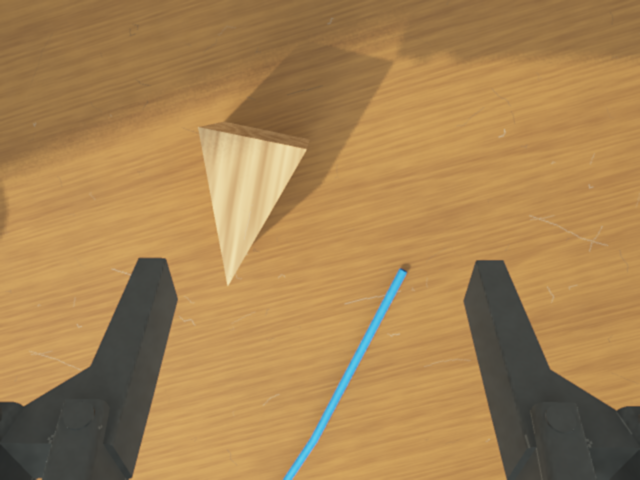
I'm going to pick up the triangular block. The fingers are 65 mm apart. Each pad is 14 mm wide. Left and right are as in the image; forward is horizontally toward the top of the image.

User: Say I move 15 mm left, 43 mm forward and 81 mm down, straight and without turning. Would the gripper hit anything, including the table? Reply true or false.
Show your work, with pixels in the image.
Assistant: Path of the gripper's tip: (320, 280) to (278, 86)
Height above the table: 93 mm to 12 mm
Nothing is in the way.
Answer: false

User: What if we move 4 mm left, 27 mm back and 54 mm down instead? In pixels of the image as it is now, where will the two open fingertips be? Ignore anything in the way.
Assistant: (211, 304) and (408, 306)

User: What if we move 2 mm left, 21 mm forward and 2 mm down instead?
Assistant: (157, 184) and (463, 186)

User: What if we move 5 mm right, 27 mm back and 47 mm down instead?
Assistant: (232, 311) and (437, 312)

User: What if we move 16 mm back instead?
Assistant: (177, 347) and (463, 349)
